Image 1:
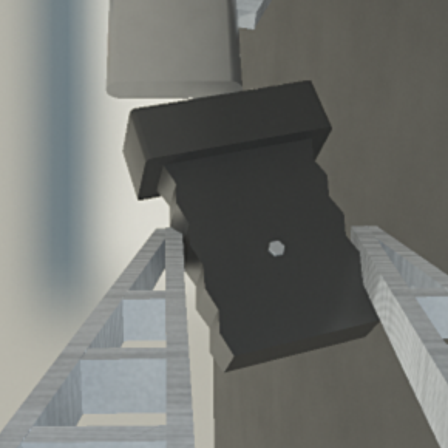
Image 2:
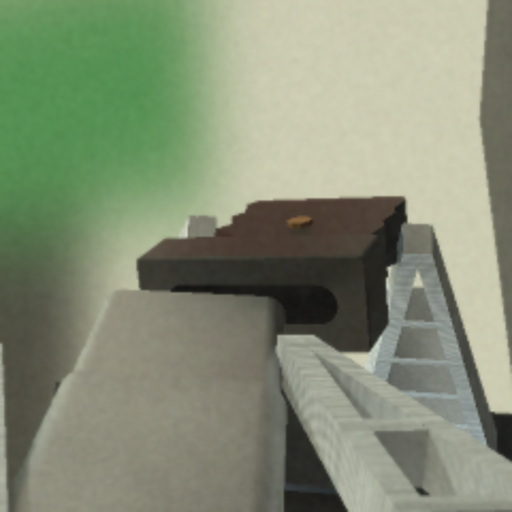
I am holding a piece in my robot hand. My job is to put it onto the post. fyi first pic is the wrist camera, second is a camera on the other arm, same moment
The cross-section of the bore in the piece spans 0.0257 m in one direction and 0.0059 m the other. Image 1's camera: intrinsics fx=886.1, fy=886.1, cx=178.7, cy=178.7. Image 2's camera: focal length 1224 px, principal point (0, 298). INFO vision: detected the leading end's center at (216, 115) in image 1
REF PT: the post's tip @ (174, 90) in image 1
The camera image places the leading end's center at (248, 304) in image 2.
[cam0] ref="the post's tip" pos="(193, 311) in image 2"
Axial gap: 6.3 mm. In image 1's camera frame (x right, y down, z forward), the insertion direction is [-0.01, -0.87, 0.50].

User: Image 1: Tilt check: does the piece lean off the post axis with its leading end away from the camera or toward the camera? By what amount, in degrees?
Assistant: 2° toward
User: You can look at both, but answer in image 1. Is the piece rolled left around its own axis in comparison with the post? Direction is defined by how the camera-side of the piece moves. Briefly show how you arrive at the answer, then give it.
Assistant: Across its leading end, its midline runs from (125, 131) to (301, 101)
Matched to the post, that would run from (124, 138) to (304, 93)
So it's rolled about 8° right
Answer: No
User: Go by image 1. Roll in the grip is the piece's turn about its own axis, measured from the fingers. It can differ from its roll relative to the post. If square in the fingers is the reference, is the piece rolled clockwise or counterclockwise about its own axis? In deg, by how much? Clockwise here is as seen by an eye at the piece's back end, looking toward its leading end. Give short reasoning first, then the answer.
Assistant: Across its leading end, its midline runs from (125, 131) to (301, 101)
Square in the fingers, that would run from (124, 138) to (304, 93)
So it's rolled about 8° clockwise
Answer: 8° clockwise
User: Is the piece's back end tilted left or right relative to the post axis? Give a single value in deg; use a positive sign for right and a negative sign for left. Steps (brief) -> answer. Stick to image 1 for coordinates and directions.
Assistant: Leading end at (216, 115)
30 mm back along its center line: (271, 263)
If it were straight, that would be at (222, 268)
The difference has a component of 49.8 px right
At about 6.08 px/mm, that's 49.8 / 6.08 = 8.2 mm
Its back end leans asin(8.2 / 30) = 16° that way, so its leading end points left
Answer: 16
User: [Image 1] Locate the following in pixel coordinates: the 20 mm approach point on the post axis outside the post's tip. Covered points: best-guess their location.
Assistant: (175, 184)
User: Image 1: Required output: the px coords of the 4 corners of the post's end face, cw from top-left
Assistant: (106, 81), (242, 80), (240, 98), (108, 98)
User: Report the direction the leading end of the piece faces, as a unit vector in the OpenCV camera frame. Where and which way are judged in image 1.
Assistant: [-0.29, -0.84, 0.45]
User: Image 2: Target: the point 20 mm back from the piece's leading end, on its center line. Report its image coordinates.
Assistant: (289, 262)
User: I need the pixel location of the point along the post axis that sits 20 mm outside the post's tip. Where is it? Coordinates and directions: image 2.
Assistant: (204, 268)
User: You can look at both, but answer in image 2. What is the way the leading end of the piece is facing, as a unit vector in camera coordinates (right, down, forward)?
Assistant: [-0.49, 0.32, -0.81]
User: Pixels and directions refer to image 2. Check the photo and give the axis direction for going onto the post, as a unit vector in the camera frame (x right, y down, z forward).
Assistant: [-0.23, 0.33, -0.92]
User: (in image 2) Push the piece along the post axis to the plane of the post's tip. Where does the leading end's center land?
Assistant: (246, 319)
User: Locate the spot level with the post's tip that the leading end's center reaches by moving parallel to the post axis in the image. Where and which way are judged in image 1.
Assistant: (214, 87)
